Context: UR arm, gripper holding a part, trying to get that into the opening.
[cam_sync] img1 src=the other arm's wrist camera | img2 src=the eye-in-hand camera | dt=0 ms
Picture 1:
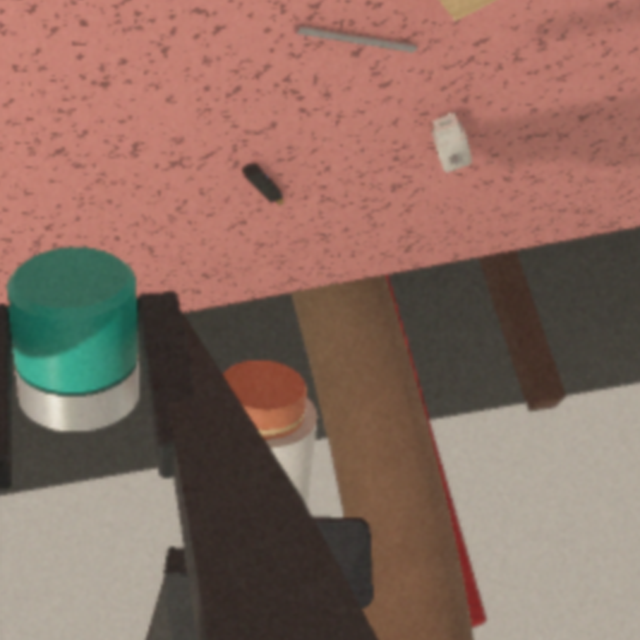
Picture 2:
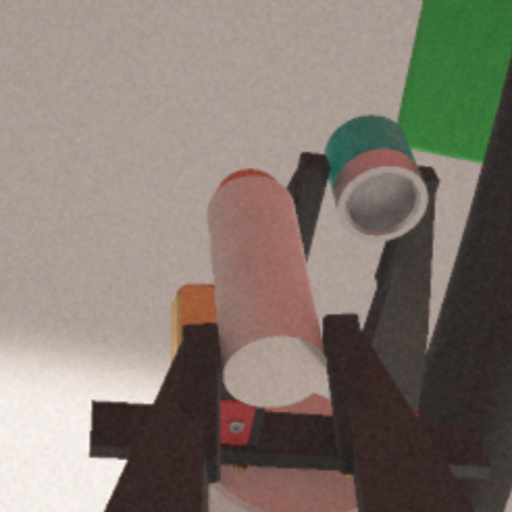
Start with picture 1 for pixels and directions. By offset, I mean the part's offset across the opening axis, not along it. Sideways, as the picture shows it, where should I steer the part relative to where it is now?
Further left
